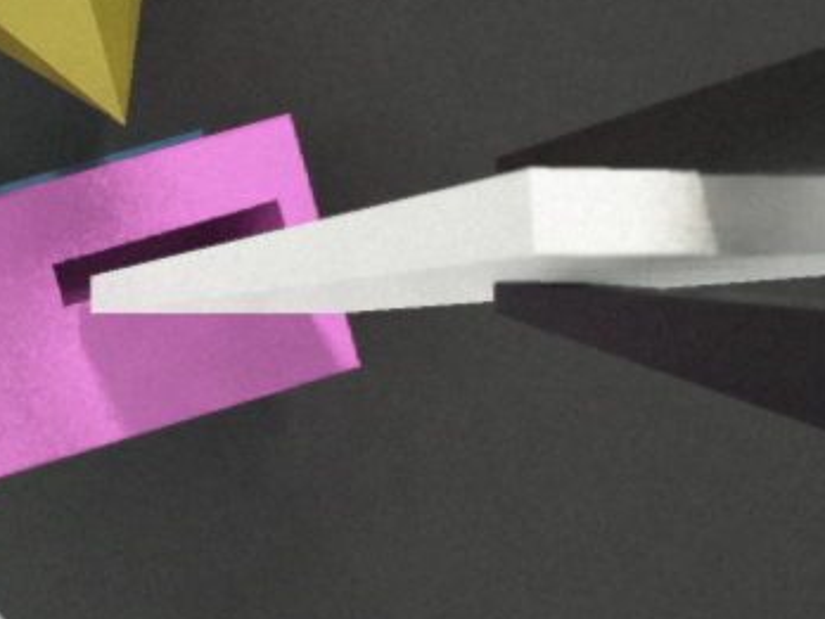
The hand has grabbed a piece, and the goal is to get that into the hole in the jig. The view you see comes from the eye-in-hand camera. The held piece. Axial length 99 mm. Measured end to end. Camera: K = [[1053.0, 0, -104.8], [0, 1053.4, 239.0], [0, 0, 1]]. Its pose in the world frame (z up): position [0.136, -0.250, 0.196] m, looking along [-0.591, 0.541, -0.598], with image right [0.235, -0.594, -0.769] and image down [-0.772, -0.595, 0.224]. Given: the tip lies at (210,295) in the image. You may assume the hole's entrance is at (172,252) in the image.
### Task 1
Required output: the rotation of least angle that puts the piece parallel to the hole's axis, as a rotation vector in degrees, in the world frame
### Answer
[0, -4, -4]
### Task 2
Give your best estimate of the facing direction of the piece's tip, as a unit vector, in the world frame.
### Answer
[-0.70, 0.54, -0.47]
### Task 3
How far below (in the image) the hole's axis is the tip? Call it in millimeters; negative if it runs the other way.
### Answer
+6.9
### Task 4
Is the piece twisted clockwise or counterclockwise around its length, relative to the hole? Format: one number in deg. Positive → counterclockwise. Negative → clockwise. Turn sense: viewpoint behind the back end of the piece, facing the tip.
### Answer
-16
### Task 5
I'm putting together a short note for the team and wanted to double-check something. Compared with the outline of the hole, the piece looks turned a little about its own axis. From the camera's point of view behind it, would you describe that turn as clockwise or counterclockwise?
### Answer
Clockwise
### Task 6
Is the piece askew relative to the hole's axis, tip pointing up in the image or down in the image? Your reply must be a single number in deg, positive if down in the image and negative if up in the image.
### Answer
+6
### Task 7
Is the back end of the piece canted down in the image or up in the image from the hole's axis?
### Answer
Up
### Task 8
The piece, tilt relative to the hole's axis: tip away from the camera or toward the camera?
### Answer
Toward
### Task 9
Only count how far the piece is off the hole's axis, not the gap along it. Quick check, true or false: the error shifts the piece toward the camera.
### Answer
False
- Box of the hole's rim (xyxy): [53, 199, 289, 307]
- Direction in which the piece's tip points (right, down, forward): [-0.12, 0.11, 0.99]
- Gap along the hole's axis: 12.3 mm
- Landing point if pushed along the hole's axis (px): (183,292)
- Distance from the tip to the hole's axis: 7.3 mm
